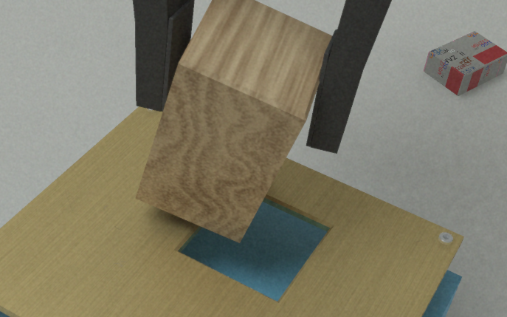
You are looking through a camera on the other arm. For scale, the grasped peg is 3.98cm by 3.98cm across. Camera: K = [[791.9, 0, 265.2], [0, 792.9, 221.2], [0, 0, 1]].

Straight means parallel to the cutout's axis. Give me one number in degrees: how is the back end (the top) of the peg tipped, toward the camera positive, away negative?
+7.8°
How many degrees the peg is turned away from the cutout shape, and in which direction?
15.2° counterclockwise
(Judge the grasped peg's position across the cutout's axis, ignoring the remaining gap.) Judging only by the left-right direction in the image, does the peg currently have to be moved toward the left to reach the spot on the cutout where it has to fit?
No
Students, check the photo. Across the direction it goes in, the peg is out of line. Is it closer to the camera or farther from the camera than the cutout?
Farther
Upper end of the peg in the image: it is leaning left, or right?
right
